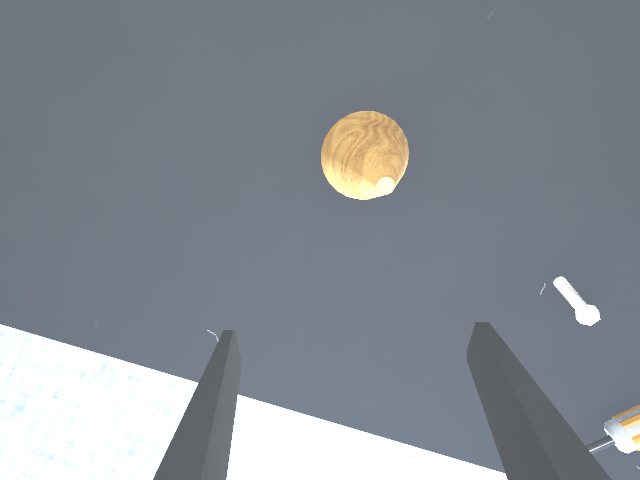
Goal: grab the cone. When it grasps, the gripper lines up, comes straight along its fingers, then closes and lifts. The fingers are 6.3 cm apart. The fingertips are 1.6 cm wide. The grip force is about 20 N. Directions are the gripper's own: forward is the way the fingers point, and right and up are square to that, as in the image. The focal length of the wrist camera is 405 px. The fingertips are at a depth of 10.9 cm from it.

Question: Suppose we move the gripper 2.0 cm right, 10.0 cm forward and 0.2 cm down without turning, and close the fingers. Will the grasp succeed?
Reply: Yes

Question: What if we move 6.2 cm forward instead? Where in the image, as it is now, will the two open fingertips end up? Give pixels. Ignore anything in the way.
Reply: [259, 218] and [419, 213]

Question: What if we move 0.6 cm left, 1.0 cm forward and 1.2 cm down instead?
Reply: [227, 342] and [432, 336]

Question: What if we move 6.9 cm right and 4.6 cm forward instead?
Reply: [445, 236] and [617, 231]

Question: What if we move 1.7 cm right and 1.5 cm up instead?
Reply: [299, 302] and [551, 295]
